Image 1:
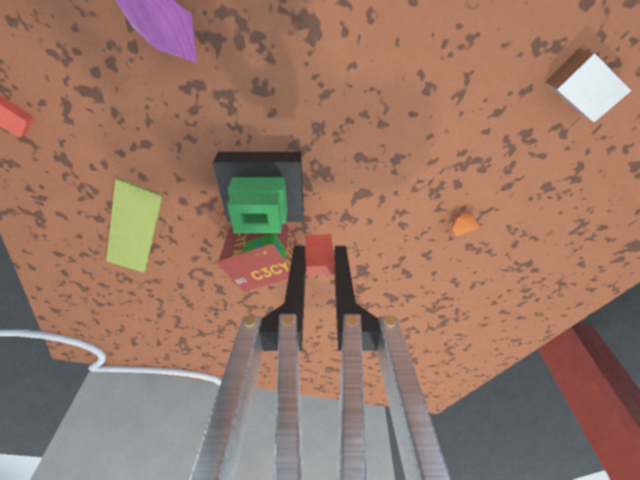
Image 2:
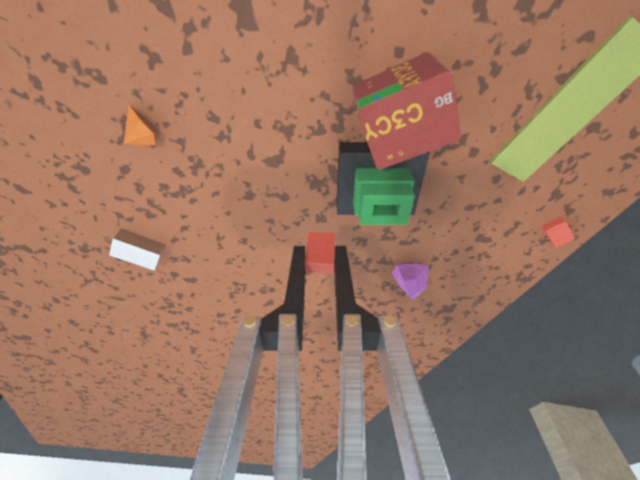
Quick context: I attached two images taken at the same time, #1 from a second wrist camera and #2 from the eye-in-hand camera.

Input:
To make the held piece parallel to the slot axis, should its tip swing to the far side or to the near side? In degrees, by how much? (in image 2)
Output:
near side, 1 degree
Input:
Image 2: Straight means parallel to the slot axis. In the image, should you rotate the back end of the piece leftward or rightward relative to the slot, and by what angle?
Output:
Rightward, 3°
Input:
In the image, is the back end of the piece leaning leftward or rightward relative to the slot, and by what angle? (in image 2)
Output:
Leftward, 3°
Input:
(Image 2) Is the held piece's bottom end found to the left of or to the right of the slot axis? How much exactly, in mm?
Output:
left, 38 mm
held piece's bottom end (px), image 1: [318, 238]
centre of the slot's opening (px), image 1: [254, 219]
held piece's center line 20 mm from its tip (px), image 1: [320, 265]
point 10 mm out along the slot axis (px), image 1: [252, 230]
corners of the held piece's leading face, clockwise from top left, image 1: [305, 234], [331, 233], [330, 243], [305, 244]
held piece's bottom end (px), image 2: [321, 237]
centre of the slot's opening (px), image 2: [386, 211]
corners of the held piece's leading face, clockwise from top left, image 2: [308, 231], [334, 232], [334, 242], [308, 241]
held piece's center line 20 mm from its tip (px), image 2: [319, 263]
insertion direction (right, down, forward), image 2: [0.00, -0.67, 0.74]
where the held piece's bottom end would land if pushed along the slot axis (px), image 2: [321, 214]
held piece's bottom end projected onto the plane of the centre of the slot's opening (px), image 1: [318, 216]
